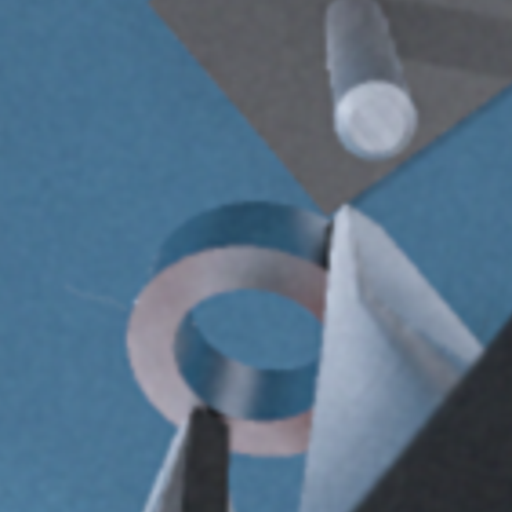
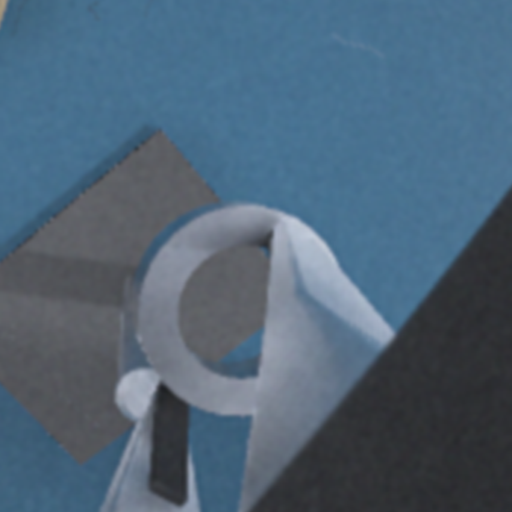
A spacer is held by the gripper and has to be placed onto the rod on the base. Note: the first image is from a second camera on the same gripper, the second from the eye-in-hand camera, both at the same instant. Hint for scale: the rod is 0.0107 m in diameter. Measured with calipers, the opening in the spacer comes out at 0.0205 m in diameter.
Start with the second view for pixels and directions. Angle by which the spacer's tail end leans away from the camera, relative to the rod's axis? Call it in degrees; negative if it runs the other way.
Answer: -8.6
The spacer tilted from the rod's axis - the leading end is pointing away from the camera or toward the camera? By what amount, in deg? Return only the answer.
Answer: 8.6° away
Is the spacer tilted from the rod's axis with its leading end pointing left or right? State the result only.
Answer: Left
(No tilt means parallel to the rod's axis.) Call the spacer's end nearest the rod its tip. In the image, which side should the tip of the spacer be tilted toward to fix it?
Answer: Right
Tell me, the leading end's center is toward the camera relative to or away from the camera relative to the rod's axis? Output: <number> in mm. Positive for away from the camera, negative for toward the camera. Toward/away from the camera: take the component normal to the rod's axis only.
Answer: -20
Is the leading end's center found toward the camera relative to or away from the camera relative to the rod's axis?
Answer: Toward
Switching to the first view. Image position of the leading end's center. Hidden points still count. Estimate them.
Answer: [267, 307]
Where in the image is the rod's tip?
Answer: [376, 125]
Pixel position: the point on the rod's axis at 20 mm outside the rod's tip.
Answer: [387, 178]
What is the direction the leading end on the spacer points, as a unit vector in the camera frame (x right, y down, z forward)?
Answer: [0.17, -0.56, 0.81]
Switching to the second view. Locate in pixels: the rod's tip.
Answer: [145, 400]
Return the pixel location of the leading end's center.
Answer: [230, 300]
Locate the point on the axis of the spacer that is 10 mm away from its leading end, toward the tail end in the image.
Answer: [243, 312]
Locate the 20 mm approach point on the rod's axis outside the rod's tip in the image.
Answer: [146, 453]
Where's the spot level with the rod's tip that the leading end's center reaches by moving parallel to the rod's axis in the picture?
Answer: [225, 281]
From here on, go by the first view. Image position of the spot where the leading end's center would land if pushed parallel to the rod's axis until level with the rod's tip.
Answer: [268, 276]
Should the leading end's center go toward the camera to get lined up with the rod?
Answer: Yes
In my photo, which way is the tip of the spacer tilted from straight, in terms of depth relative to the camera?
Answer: Toward the camera
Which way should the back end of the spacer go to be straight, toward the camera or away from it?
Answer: Toward the camera, by 8.7°.
